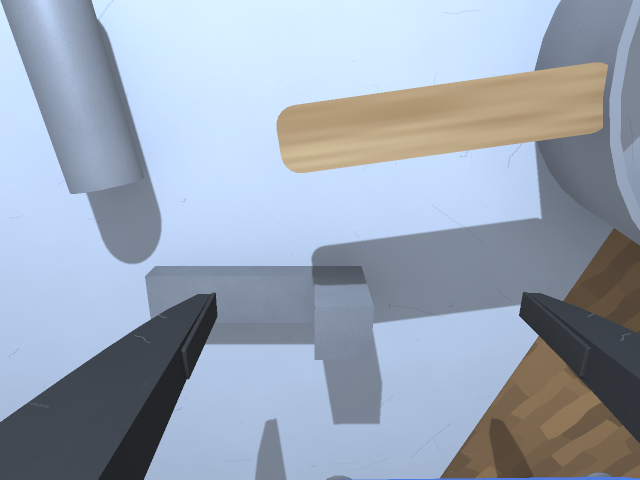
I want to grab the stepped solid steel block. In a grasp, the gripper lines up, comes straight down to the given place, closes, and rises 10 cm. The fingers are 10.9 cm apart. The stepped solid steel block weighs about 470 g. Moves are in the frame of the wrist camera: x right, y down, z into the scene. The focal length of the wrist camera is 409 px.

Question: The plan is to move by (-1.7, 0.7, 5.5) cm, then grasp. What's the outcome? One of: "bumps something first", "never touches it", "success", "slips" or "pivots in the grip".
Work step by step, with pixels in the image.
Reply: Open fingertips: (210, 301) and (431, 300)
Their height above the table: 1.9 cm
Way in: clear.
The fingers overlap it by 2.7 cm from their tips.
Width at the pads: 2.4 cm
Once gripped, the pads press on it head-on.
Weight: about 470 g
Center of mass: (285, 301), 2.8 cm horizontally from the middle of where it's gripped
The pads can hold that.
Answer: success

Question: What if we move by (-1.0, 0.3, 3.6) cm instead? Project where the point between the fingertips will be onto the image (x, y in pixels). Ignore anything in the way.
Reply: (337, 299)

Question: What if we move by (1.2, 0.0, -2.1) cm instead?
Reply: (417, 314)

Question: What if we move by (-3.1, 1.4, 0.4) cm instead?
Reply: (284, 341)

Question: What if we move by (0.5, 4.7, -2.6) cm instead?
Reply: (397, 477)

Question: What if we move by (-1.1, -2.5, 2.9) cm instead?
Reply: (335, 236)

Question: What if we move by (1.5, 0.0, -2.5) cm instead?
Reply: (430, 317)

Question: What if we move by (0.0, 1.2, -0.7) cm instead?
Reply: (372, 341)

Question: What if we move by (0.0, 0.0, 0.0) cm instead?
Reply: (369, 303)
